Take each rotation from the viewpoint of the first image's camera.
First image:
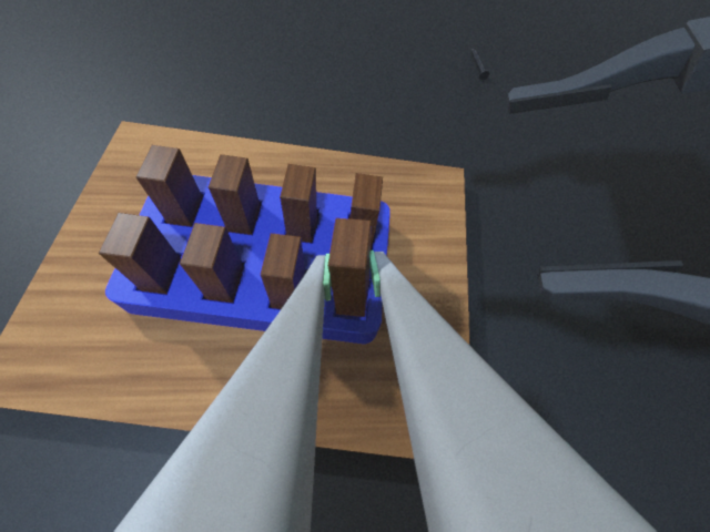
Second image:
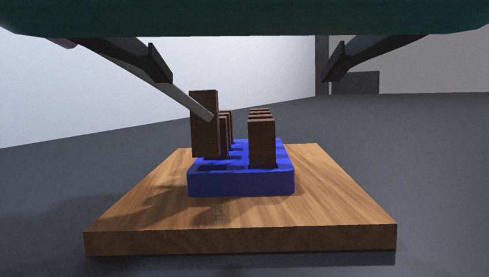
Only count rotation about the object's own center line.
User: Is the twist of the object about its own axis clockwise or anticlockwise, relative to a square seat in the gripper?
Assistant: clockwise
